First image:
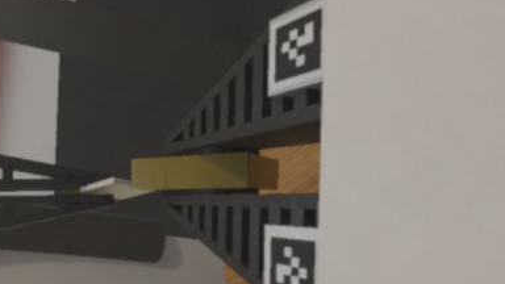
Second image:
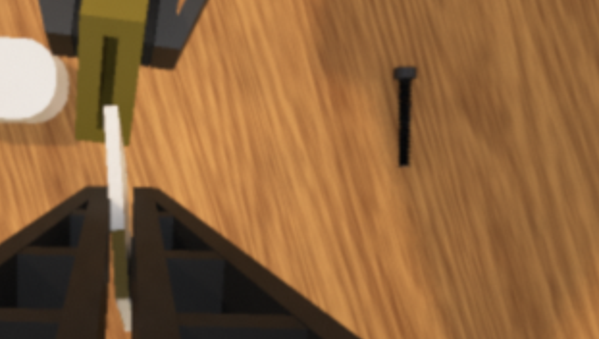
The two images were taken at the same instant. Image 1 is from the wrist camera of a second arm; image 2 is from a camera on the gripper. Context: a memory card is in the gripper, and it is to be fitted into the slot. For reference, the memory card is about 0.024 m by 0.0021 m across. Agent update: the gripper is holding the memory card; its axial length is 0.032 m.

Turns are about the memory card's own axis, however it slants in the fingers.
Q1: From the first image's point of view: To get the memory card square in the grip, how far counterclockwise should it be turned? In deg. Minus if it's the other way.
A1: 4

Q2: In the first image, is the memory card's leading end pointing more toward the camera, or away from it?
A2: Toward

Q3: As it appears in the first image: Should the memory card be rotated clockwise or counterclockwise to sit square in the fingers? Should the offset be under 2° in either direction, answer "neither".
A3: Counterclockwise

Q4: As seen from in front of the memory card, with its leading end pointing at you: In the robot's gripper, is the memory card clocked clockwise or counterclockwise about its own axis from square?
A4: Clockwise

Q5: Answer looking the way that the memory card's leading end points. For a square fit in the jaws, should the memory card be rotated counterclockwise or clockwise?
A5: Clockwise
